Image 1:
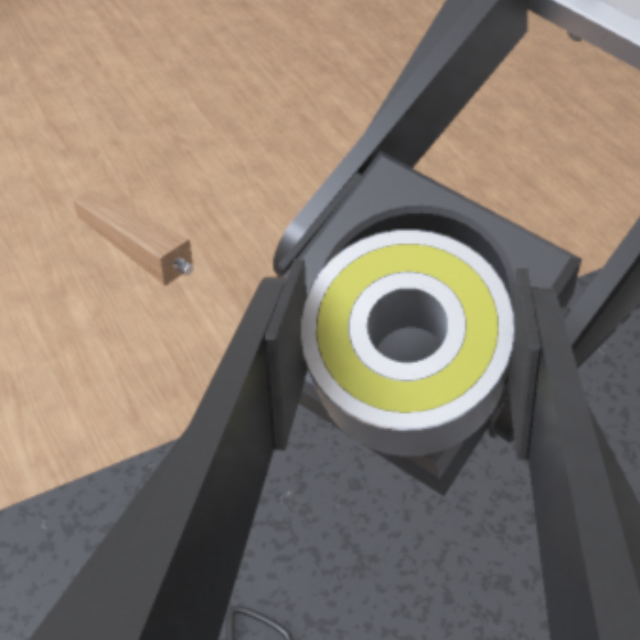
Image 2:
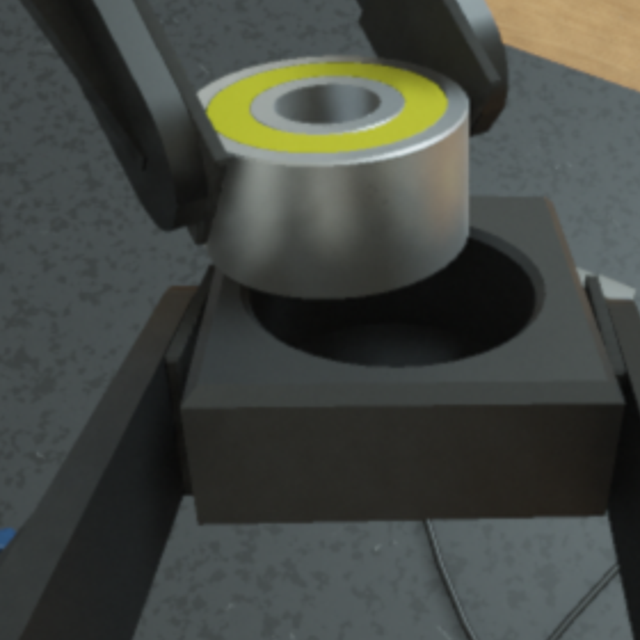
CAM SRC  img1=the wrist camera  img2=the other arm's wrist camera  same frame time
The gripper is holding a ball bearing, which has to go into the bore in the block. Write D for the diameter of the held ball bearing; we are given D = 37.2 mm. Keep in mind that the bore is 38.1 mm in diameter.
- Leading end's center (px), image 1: (410, 361)
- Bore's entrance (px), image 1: (415, 292)
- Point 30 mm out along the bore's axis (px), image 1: (402, 216)
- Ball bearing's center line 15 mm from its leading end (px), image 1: (408, 332)
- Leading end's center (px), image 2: (337, 228)
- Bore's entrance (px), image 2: (393, 281)
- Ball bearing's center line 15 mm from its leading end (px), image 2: (329, 128)
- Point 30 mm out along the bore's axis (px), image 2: (395, 54)
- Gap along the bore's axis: 1.1 mm
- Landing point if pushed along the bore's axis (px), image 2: (338, 236)
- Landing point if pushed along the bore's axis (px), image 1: (411, 363)
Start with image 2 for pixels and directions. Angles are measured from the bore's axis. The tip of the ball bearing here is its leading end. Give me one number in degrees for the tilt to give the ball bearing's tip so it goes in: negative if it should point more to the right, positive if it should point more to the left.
+3°
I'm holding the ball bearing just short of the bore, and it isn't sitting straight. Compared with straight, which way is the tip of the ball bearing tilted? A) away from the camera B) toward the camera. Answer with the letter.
A
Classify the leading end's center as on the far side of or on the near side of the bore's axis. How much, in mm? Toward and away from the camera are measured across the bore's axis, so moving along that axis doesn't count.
Far side, 13.2 mm
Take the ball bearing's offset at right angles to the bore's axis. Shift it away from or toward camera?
Toward
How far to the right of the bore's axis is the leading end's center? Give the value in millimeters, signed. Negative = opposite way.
-7.6
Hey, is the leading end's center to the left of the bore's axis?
Yes
